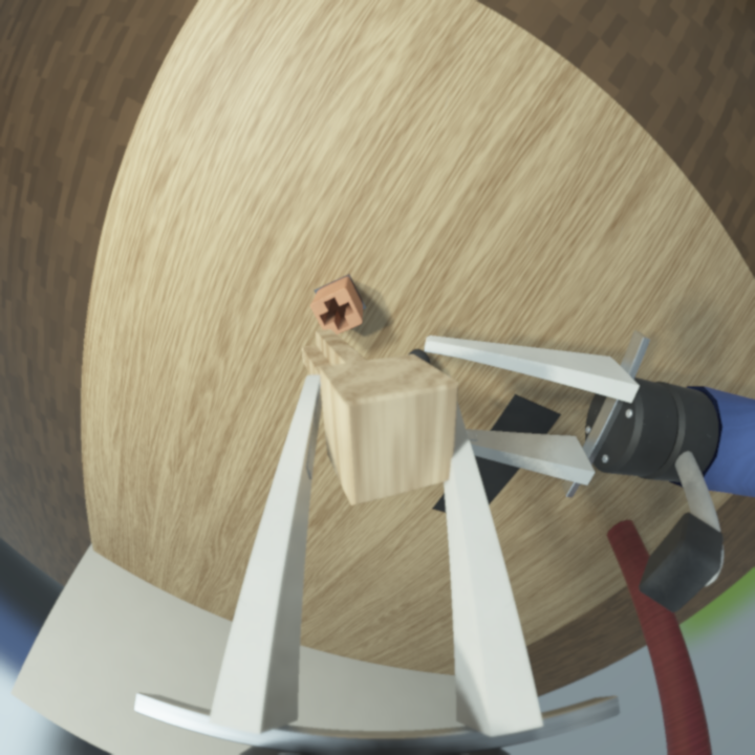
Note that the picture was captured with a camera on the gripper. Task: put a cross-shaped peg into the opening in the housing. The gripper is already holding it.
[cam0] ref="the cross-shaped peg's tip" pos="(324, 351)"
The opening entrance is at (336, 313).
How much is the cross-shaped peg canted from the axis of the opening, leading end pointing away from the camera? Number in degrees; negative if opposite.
12

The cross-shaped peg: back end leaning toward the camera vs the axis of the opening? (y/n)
yes

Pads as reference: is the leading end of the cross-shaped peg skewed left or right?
left

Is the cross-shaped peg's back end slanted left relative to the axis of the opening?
no

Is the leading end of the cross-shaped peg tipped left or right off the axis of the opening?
left

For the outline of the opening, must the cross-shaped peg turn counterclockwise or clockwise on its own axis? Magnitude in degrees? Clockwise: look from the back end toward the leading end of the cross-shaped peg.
counterclockwise, 24°

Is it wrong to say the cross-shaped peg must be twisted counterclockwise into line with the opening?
No

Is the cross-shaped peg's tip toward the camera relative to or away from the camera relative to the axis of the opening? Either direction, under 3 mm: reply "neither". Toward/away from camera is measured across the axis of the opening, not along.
toward

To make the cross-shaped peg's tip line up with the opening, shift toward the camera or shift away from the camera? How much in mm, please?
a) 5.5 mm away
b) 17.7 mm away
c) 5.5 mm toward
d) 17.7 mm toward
a

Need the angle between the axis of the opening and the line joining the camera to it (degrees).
17°

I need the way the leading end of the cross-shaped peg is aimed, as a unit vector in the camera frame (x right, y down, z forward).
[-0.35, -0.30, 0.89]

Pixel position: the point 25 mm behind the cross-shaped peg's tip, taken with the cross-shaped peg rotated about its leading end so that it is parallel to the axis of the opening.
(319, 372)

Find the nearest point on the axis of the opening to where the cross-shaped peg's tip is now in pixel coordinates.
(324, 361)

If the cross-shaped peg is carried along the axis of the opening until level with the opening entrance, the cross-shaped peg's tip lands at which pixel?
(336, 306)
